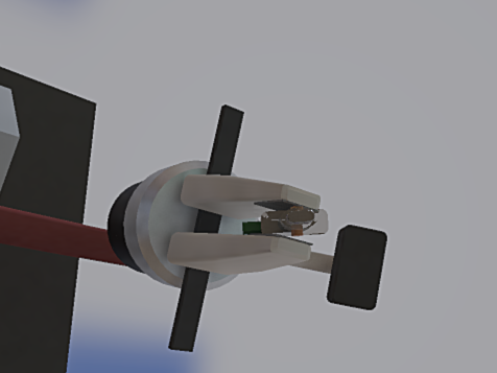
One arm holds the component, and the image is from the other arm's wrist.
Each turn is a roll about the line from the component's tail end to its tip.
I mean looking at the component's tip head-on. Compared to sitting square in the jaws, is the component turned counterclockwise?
Yes
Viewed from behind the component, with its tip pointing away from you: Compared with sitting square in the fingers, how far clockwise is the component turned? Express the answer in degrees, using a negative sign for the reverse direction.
15
